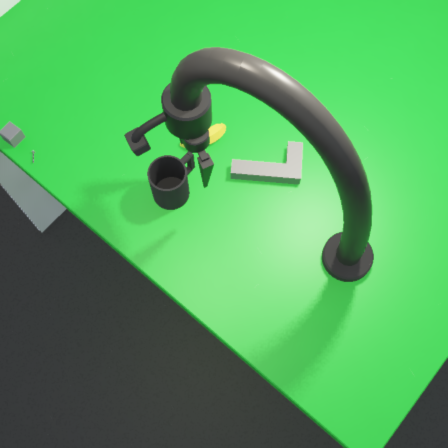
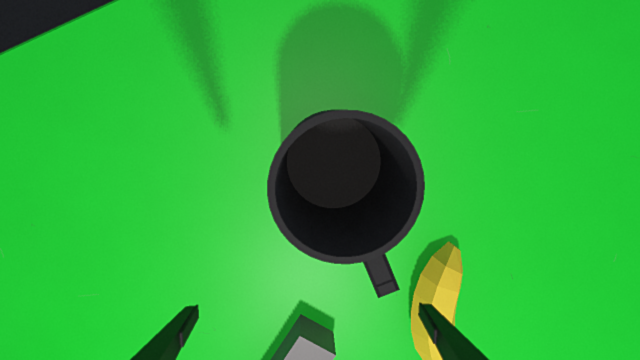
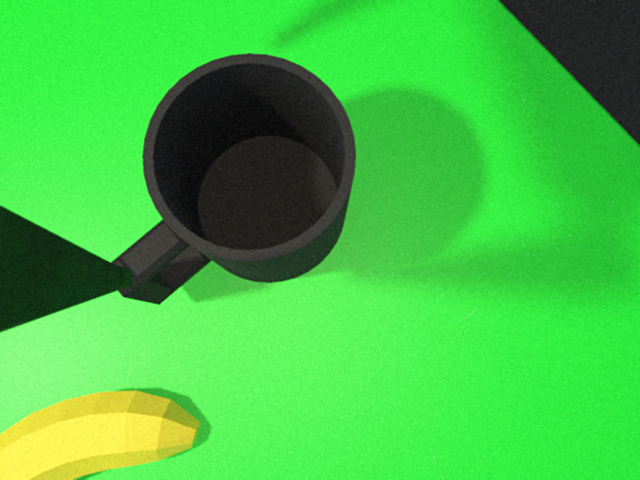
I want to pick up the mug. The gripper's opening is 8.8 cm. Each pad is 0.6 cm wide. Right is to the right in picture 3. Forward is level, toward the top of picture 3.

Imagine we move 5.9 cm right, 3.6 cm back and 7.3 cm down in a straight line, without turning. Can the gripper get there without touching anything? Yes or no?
No
